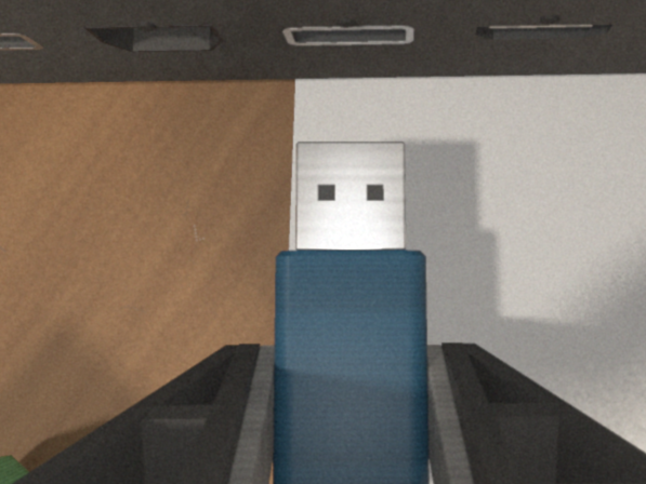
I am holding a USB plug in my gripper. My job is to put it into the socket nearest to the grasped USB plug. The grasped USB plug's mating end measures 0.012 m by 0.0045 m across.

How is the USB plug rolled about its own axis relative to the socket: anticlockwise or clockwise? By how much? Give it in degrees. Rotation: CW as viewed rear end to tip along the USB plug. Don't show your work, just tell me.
3.4° clockwise

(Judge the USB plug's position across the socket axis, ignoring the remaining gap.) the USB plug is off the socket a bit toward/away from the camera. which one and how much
away, 3.3 mm

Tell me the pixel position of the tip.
(350, 144)

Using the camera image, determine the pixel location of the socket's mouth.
(349, 35)

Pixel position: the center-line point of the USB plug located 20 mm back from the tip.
(350, 325)

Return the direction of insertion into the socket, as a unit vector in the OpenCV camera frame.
[-0.01, -0.99, 0.15]

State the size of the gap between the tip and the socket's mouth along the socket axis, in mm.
11.6

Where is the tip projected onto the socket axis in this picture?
(349, 139)

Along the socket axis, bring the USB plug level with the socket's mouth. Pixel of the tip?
(350, 44)
